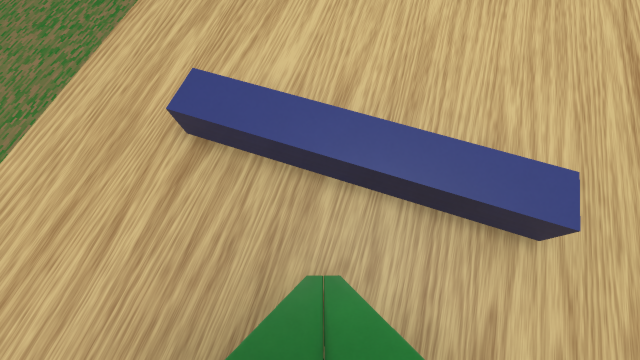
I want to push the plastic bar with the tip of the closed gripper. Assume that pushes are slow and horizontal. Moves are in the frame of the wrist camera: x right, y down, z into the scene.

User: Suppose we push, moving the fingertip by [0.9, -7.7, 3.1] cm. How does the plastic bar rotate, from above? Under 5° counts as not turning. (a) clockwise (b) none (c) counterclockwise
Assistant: a

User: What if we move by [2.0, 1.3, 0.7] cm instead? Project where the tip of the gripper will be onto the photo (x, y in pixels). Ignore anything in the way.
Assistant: [366, 302]

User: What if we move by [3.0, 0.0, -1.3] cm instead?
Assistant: [401, 291]
